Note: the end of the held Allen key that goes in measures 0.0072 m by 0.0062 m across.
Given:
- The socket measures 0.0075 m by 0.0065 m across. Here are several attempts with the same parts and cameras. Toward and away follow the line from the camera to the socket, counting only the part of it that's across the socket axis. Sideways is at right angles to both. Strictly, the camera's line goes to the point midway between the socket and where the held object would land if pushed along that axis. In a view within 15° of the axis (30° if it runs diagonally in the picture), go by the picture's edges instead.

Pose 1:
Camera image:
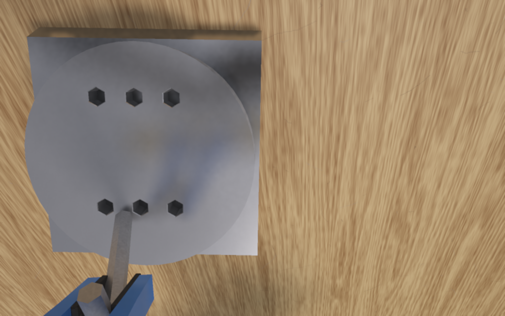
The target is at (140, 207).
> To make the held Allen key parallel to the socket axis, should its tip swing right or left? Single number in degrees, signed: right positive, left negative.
13.1
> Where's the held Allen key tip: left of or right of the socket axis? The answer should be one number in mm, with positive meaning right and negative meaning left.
-7
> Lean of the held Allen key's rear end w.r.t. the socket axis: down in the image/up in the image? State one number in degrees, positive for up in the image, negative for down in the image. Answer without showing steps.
-17.7
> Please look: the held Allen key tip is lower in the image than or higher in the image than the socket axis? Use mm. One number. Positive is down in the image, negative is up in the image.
3
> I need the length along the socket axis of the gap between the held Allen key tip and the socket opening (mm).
1 mm

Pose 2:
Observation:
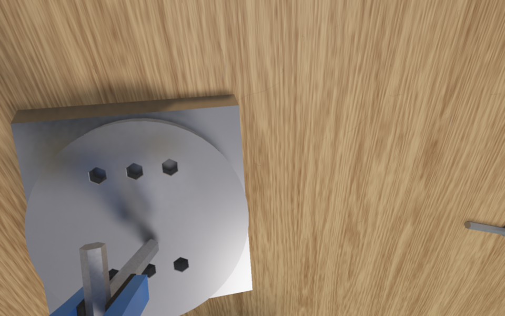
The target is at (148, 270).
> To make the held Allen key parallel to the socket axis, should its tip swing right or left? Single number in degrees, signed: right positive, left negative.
-14.5
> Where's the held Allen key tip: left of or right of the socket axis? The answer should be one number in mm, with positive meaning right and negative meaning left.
1
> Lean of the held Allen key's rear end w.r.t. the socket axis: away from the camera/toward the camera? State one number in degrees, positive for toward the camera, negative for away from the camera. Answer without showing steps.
4.2
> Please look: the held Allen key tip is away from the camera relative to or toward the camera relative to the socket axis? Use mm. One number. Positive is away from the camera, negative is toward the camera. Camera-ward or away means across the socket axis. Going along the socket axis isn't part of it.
-13
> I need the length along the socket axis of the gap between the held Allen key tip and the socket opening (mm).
3 mm

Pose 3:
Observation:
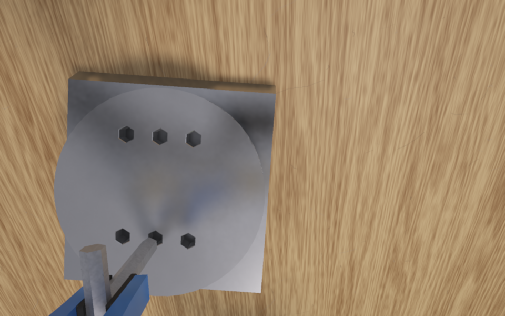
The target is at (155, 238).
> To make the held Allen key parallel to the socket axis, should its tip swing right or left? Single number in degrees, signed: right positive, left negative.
1.0
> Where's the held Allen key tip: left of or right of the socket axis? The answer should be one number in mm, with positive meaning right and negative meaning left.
-1
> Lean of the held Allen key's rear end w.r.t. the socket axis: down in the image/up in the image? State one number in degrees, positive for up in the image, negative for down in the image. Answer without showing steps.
-1.3
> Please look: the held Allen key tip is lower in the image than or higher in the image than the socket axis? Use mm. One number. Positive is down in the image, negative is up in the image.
1
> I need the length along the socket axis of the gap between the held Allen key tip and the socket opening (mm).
4 mm

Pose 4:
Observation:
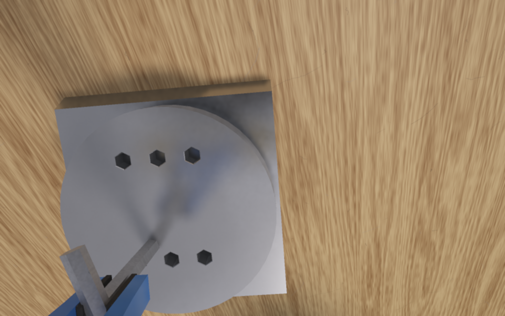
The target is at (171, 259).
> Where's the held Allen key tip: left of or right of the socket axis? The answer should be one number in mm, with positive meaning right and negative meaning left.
-11
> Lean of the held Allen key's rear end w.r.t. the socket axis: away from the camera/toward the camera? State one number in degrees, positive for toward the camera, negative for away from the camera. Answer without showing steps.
5.9
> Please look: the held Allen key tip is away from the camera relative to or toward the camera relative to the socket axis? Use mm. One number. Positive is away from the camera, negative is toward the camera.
-1
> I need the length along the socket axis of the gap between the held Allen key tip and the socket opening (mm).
0 mm

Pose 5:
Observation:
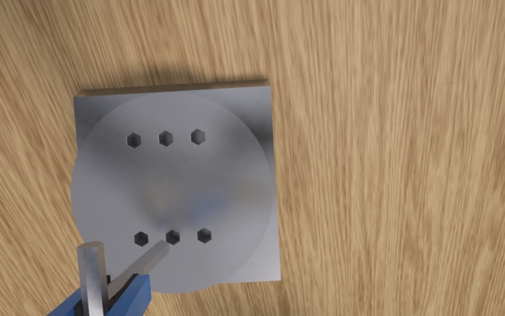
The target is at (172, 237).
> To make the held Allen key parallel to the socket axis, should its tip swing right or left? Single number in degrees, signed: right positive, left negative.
-6.0
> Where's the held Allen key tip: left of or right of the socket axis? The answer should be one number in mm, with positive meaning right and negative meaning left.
-2
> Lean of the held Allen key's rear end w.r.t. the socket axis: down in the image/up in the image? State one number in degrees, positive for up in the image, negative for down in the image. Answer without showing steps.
-1.7
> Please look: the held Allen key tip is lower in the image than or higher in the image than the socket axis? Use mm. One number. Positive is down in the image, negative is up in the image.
1
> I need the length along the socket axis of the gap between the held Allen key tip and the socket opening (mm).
10 mm

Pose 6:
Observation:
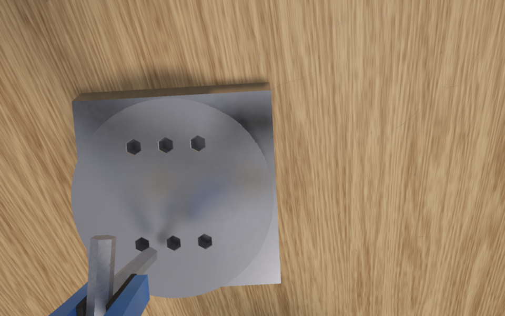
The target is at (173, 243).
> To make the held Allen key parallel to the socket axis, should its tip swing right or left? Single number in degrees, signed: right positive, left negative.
0.9
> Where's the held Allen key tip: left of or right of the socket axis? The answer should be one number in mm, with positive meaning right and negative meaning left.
-8
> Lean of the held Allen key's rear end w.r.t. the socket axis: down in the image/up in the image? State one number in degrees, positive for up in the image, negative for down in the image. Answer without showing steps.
5.8
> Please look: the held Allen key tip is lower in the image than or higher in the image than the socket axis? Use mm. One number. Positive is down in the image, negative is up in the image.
2
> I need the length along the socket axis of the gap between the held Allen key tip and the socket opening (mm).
11 mm

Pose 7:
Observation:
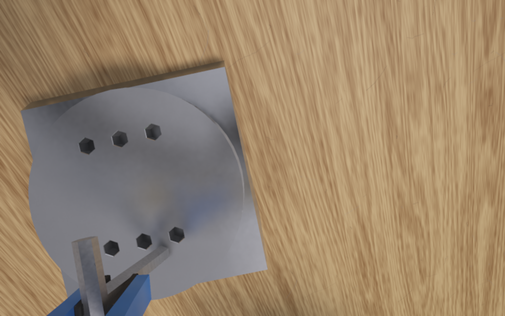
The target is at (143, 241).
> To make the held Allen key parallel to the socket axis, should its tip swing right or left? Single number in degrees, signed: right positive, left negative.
-5.7
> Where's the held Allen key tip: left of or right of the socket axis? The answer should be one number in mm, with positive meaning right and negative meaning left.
9
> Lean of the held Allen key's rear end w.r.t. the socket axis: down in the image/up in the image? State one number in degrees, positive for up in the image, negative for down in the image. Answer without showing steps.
3.5
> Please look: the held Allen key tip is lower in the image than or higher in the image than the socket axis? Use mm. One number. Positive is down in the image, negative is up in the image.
5
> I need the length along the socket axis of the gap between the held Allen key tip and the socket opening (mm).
1 mm

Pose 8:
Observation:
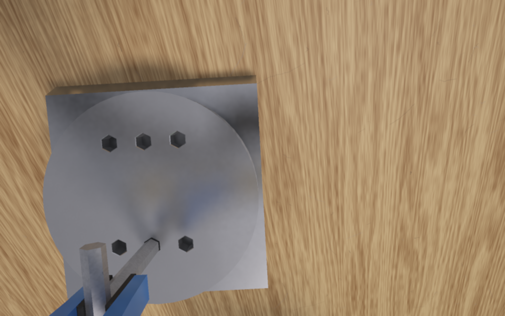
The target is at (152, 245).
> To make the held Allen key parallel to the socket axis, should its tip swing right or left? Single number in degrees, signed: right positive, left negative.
0.0
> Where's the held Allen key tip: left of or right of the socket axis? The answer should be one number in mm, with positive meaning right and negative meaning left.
0
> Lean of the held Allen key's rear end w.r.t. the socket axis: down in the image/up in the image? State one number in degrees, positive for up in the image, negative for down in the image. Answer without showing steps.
0.0
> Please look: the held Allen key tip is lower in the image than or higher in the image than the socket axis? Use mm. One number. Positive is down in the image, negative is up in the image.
0
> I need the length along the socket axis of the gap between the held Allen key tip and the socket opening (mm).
0 mm
